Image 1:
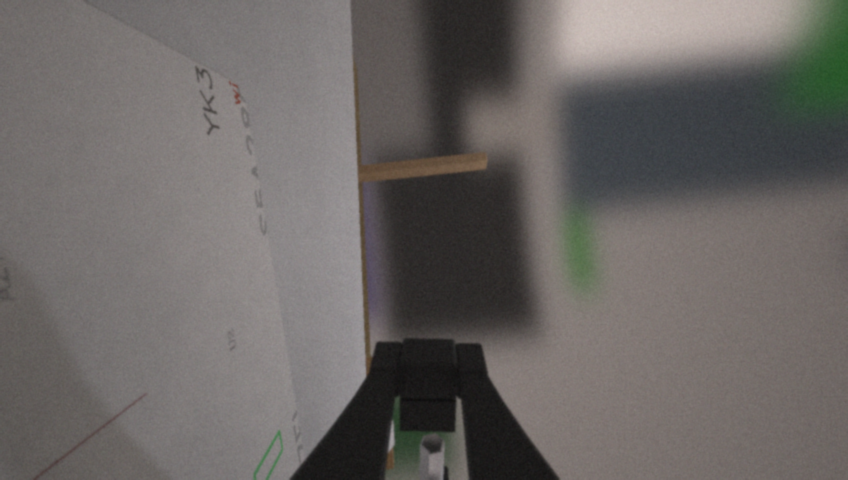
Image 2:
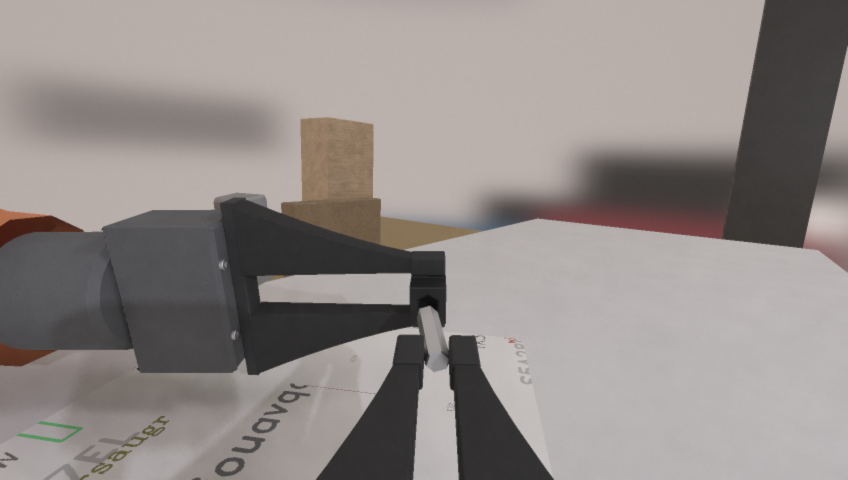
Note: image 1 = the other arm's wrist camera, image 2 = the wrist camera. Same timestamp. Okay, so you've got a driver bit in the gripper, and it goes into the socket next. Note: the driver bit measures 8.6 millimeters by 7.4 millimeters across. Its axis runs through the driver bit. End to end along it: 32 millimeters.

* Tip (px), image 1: (432,442)
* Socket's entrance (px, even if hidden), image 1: (427,415)
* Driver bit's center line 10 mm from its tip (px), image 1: (431,463)
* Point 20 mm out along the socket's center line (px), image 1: (426,465)
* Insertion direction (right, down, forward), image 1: [0.01, -0.97, -0.26]
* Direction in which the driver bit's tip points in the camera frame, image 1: [0.01, -0.92, -0.39]
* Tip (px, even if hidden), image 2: (427,314)
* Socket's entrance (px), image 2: (427,306)
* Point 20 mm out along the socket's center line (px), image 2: (426,330)
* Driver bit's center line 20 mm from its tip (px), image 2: (433,342)
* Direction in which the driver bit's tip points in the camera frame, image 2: [-0.10, -0.30, 0.95]
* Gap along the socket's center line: 10.6 mm
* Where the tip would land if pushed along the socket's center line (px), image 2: (427,302)
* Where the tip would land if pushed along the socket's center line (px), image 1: (432,415)
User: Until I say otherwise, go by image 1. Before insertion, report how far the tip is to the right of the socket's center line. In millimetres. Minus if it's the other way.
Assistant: 1.7
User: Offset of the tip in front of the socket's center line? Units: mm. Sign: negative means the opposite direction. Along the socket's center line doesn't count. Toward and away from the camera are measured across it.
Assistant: 0.1
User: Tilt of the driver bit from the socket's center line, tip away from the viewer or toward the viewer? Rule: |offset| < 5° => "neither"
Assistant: Toward
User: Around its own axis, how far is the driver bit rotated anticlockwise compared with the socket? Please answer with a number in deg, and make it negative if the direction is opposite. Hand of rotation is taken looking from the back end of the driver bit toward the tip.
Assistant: -15.7
